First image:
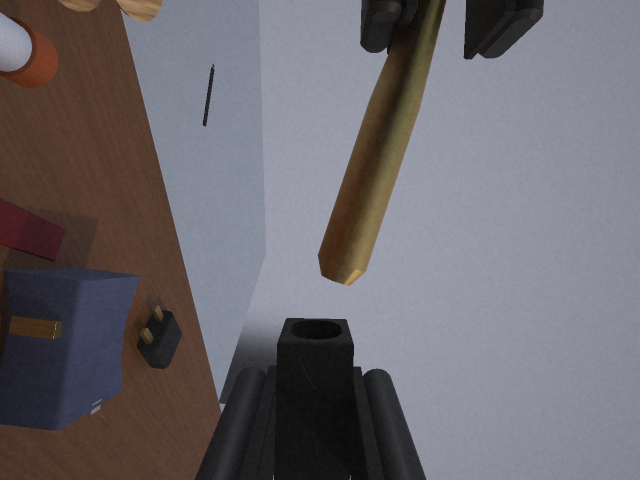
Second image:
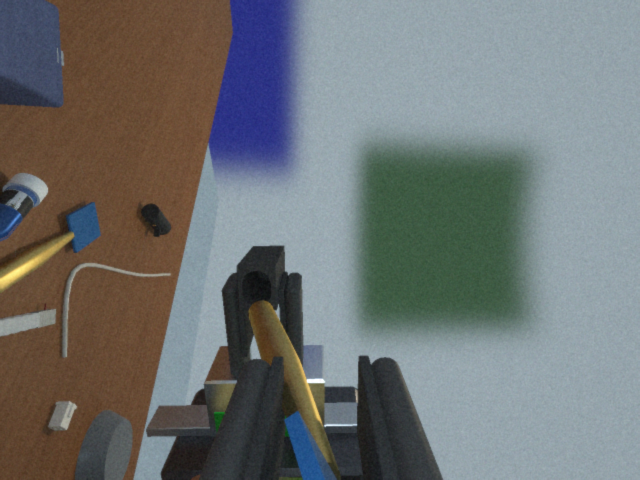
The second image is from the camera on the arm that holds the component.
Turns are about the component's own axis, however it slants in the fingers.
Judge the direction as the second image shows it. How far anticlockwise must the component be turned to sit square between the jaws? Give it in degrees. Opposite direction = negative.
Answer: -25
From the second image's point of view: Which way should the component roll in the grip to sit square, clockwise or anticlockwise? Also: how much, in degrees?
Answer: clockwise, 25 degrees
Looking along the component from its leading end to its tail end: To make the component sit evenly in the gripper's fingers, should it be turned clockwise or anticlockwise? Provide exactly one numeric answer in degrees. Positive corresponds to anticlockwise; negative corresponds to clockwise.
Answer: 25
